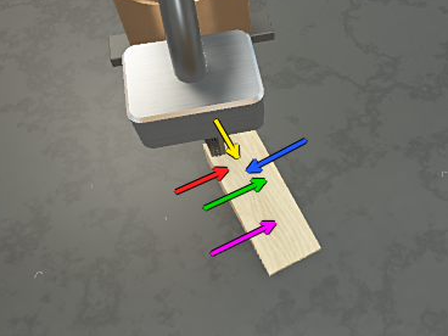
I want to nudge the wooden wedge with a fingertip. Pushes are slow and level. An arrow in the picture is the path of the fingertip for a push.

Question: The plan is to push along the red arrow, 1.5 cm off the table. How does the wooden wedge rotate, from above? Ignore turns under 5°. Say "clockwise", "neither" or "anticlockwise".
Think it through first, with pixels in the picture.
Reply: The push goes from (176, 191) to (226, 169).
In the picture, it goes mostly right.
The center of mass is at (251, 183).
The push's line passes above the center of mass.
Pushing right, above the center of mass, turns it clockwise.
Answer: clockwise
